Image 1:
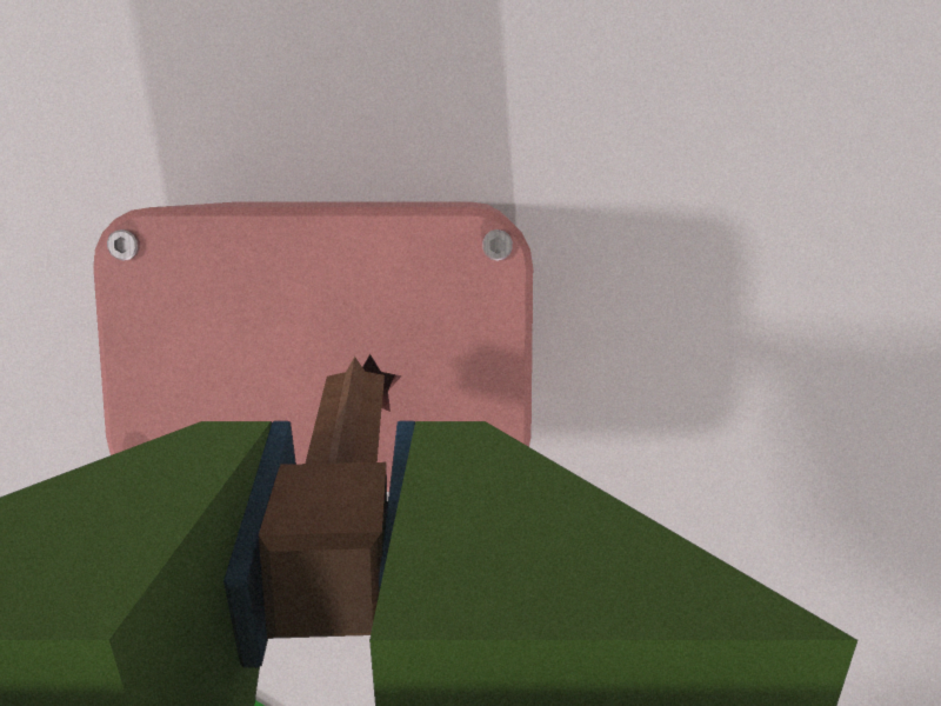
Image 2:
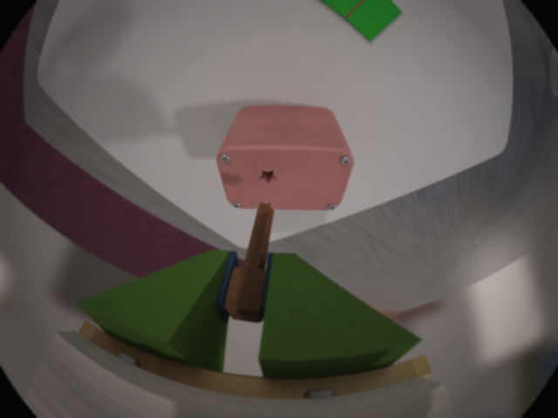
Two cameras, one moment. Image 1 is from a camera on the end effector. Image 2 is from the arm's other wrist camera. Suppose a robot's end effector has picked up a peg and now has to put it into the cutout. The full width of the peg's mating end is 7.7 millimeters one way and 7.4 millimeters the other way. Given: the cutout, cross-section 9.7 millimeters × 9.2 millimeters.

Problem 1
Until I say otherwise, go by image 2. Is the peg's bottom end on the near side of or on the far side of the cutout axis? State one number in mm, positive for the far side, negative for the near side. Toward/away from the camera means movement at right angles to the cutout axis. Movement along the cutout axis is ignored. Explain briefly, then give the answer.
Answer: Image 2: leading end at (265, 207), cutout at (267, 176)
Image 1: leading end at (356, 384), cutout at (370, 385)
Let g be the gap along the axis, d the offset away from image 2's camera, and s the offset to the right in image 2
s ≈ 0.5 mm
In image 2 it looks 14.1 mm out along the axis: 0.67 g + 0.75 d = 14.1
In image 1 it looks 0.7 mm out along the axis: 0.23 g - 0.91 d + 0.34 s = 0.7
Solving: g = 16.9 mm, d = 3.7 mm
Answer: 3.7
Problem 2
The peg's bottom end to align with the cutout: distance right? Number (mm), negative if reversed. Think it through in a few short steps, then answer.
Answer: Leading end at (265, 207), cutout at (267, 176)
Gap along the axis ≈ 17.0 mm
Pushed straight in, it lands at (268, 182)
Its miss has a component of 1.1 px right
Scale that way ≈ 2.0 px/mm
Offset = 1.1 / 2.0 = 0.6 mm
Answer: -0.6
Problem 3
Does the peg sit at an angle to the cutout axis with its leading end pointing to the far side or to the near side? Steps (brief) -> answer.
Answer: Leading end at (265, 207)
30 mm back along its center line: (253, 264)
If it were straight, that would be at (260, 270)
The difference has a component of 4.6 px to the near side
At about 1.02 px/mm, that's 4.6 / 1.02 = 4.5 mm
Its back end leans asin(4.5 / 30) = 9° that way, so its leading end points to the far side
Answer: Far side
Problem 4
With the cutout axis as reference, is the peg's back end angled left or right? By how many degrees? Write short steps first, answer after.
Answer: Leading end at (265, 207)
30 mm back along its center line: (253, 264)
If it were straight, that would be at (260, 270)
The difference has a component of 6.6 px left
At about 2.79 px/mm, that's 6.6 / 2.79 = 2.4 mm
Its back end leans asin(2.4 / 30) = 5° that way, so its leading end points right
Answer: Left, 5°
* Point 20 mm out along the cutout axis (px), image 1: (354, 417)
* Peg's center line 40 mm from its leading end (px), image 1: (331, 535)
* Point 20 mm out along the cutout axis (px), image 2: (264, 207)
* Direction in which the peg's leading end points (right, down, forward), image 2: [0.09, -0.66, 0.74]
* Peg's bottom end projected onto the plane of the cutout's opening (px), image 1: (369, 361)
